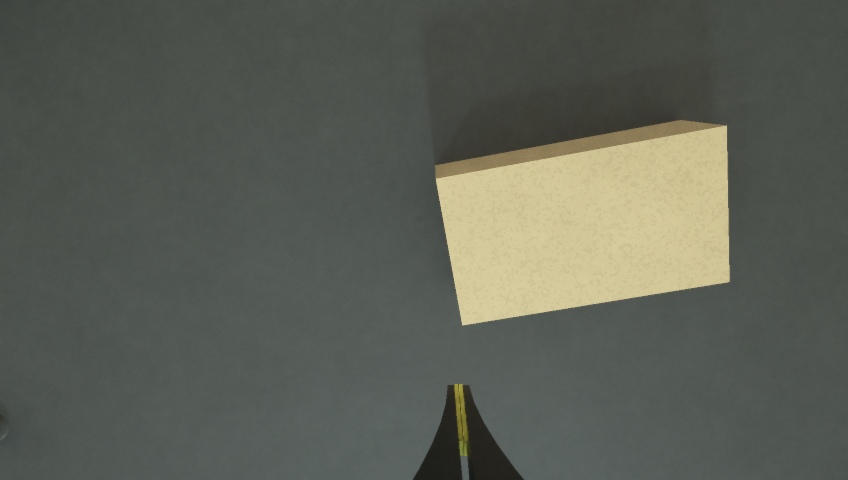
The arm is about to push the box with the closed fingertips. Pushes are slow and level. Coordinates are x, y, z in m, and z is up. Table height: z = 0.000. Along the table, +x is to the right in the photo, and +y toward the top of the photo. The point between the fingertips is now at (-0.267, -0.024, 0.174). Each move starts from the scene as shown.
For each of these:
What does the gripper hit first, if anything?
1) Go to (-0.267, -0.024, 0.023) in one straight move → The box
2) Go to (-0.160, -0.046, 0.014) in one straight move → The box
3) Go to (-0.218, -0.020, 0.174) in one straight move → Nothing
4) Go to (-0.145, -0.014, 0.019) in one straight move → The box
